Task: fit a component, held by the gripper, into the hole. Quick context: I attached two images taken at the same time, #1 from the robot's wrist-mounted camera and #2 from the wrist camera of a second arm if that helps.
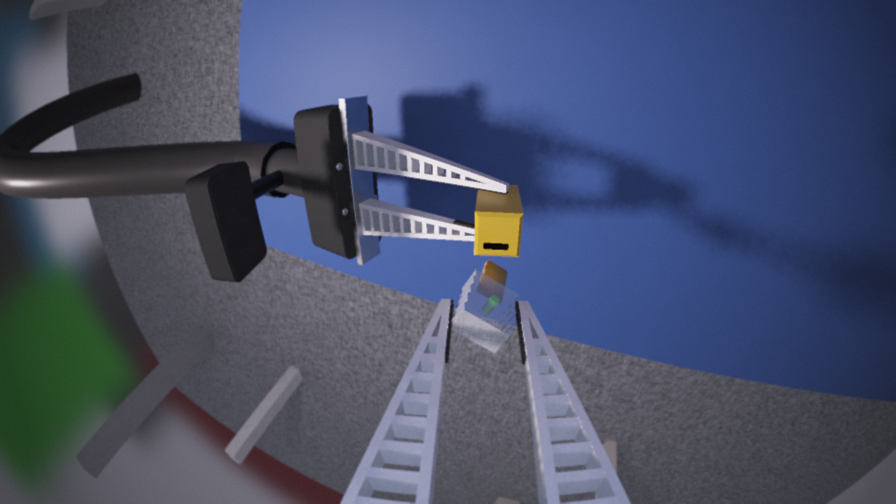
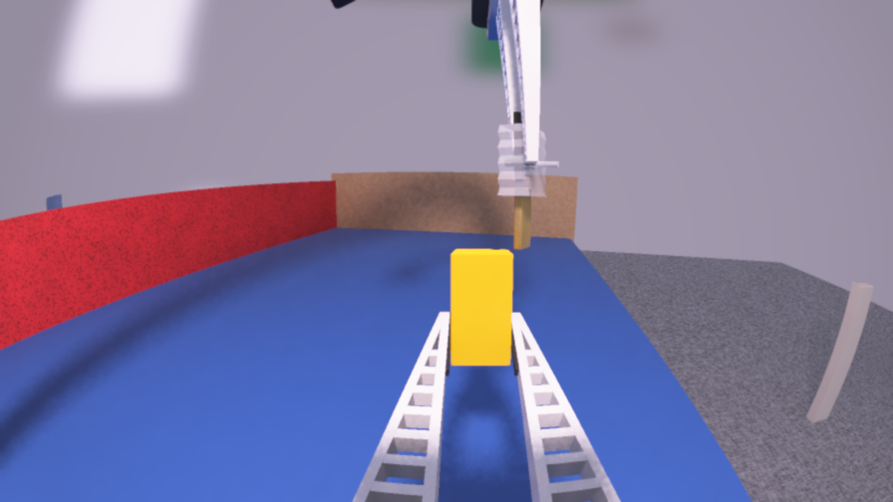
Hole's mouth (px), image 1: (495, 246)
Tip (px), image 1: (496, 267)
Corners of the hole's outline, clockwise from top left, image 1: (483, 242), (509, 243), (508, 250), (482, 249)
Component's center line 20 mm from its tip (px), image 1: (490, 289)
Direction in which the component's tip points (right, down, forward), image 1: [0.20, -0.47, 0.86]
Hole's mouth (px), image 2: (494, 249)
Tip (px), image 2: (522, 247)
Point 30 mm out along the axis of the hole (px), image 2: (494, 178)
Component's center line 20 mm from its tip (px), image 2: (523, 199)
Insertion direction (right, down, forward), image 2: [-0.01, 1.00, 0.02]
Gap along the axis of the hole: 1 mm
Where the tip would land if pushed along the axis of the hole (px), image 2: (522, 249)
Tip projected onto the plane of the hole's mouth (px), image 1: (496, 266)

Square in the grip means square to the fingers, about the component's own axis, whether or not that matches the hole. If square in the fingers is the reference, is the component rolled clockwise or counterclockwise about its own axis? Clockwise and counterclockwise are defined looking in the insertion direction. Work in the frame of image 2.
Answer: Clockwise

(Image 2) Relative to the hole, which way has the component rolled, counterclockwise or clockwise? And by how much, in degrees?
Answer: 29° clockwise

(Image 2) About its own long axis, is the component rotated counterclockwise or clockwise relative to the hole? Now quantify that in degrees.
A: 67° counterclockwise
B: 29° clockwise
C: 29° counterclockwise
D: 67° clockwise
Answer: B

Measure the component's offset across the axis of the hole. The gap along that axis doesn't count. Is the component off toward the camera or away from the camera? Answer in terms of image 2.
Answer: away from the camera

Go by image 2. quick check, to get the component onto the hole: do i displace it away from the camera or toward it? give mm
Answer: toward the camera, 2 mm

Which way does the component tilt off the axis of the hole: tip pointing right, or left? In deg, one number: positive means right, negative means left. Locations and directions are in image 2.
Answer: -1

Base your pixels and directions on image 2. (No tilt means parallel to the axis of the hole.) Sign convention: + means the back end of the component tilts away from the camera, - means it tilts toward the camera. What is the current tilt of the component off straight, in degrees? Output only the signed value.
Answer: -7

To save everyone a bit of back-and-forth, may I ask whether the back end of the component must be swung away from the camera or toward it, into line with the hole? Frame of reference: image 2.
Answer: Away
